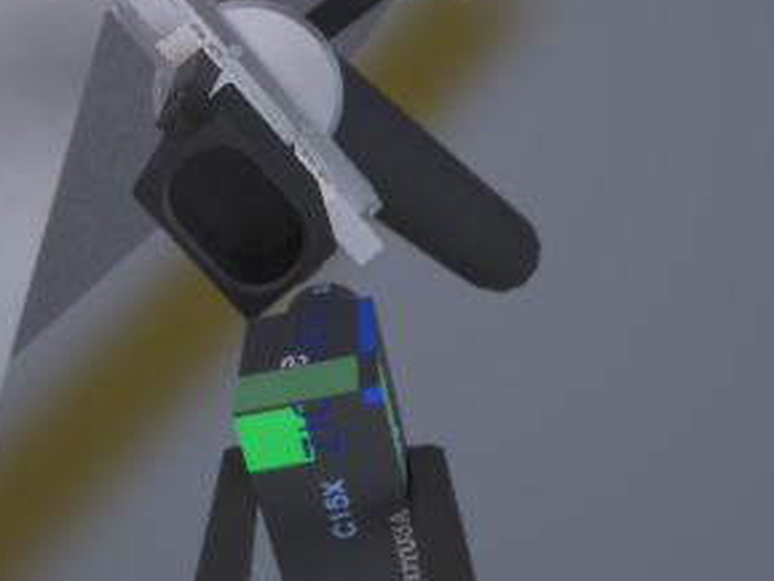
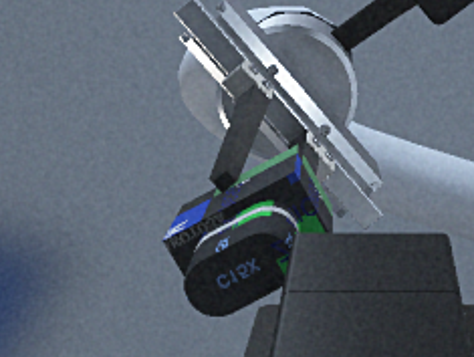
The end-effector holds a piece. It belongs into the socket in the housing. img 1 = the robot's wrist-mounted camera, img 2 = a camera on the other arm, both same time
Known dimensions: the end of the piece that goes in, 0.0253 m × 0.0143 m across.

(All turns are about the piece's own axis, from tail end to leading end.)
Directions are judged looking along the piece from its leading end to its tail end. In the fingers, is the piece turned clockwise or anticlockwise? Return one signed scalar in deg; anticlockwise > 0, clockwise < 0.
-12

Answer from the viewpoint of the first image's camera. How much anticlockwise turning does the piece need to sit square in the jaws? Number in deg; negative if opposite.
-12
